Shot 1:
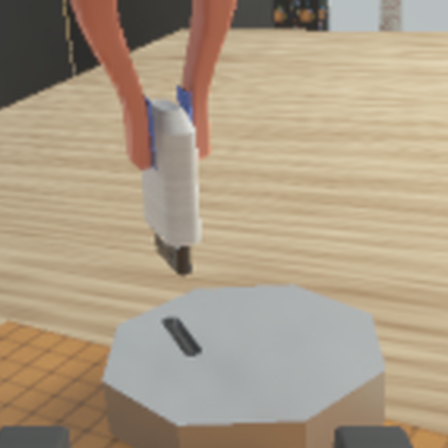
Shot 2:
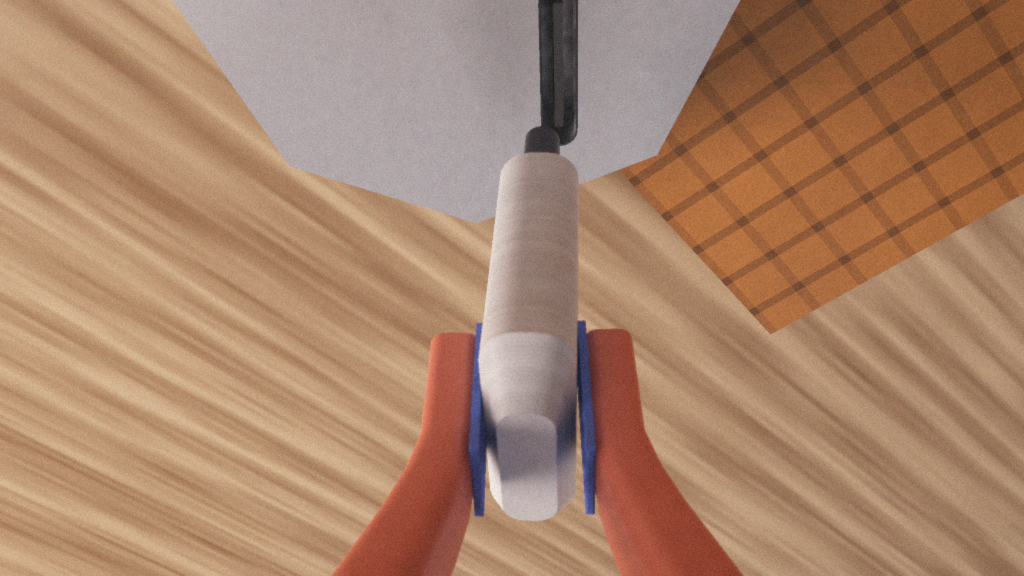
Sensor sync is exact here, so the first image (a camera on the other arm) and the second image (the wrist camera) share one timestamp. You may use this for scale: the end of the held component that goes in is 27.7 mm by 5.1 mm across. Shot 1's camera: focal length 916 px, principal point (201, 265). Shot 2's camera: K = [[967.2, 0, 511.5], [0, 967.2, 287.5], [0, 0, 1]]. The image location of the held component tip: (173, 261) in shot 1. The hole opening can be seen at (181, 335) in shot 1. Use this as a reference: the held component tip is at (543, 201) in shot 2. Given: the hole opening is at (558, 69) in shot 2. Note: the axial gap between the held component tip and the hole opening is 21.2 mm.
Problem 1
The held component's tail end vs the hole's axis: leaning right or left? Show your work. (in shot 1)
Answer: Tip at (173, 261)
50 mm back along its center line: (164, 110)
If it were straight, that would be at (158, 113)
The difference has a component of 6.4 px right
At about 3.25 px/mm, that's 6.4 / 3.25 = 2.0 mm
Its tail end leans asin(2.0 / 50) = 2° that way, so its tip points left
Answer: Right
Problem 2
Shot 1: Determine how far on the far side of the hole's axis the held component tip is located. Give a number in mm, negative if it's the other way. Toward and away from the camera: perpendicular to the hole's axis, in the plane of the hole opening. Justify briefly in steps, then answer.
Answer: Shot 1: tip at (173, 261), hole at (181, 335)
Shot 2: tip at (543, 201), hole at (558, 69)
Let g be the gap along the axis, d the offset away from shot 1's camera, and s the offset to the right in shot 1
s ≈ -0.2 mm
In shot 1 it looks 24.4 mm out along the axis: 0.88 g + 0.48 d = 24.4
In shot 2 it looks 19.7 mm out along the axis: 0.44 g + 0.85 d - 0.29 s = 19.7
Solving: g = 21.1 mm, d = 12.2 mm
Answer: 12.2
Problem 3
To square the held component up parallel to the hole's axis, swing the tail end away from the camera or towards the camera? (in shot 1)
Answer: Towards
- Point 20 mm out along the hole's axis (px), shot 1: (175, 280)
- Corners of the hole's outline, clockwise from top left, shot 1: (160, 319), (176, 316), (203, 352), (186, 356)
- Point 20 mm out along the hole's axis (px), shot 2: (562, 130)
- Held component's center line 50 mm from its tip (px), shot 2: (528, 457)
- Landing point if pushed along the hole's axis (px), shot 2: (541, 132)
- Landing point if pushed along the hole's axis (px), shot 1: (178, 318)
